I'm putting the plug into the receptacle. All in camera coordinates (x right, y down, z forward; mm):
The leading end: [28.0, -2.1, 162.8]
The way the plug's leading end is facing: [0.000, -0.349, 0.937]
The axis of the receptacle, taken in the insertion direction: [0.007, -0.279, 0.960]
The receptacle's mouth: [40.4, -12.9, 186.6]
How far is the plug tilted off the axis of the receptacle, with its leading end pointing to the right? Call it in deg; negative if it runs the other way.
0
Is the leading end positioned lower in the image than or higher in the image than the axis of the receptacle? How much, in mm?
Lower, 4 mm
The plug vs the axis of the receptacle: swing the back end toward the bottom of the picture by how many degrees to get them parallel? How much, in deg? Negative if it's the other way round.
-4
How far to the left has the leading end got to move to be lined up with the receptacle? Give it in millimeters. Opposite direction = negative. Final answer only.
-12
